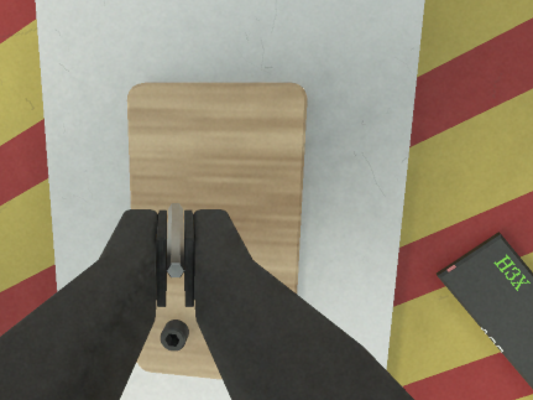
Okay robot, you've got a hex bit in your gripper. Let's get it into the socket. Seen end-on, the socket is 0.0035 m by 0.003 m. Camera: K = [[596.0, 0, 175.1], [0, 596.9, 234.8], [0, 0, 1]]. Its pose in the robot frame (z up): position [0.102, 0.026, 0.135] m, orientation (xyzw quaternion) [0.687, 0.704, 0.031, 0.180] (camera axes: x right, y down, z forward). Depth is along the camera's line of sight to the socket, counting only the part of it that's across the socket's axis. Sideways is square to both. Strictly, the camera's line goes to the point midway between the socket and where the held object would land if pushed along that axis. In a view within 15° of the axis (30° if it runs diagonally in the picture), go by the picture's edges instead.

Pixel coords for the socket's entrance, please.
(172, 340)
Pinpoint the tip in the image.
(175, 208)
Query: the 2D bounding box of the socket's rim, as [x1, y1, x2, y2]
[165, 333, 179, 346]
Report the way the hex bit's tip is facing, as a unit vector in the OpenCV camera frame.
[0.00, -0.35, 0.94]
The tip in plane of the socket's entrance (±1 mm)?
yes
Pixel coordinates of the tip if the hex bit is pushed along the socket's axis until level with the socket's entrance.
(176, 208)
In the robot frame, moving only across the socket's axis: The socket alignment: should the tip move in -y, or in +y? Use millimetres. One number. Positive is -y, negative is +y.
1.1
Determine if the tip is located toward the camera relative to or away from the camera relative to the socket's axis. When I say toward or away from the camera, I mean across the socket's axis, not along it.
toward
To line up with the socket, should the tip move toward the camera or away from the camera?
away
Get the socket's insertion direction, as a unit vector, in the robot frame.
[0.00, 0.00, -1.00]
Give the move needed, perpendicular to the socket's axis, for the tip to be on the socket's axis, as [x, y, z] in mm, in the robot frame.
[30.8, -1.1, 0.0]
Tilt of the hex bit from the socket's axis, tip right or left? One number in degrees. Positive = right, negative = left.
-12
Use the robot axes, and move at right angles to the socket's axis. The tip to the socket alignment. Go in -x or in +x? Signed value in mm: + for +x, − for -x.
30.8
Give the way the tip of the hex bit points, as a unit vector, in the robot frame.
[-0.05, -0.21, -0.98]
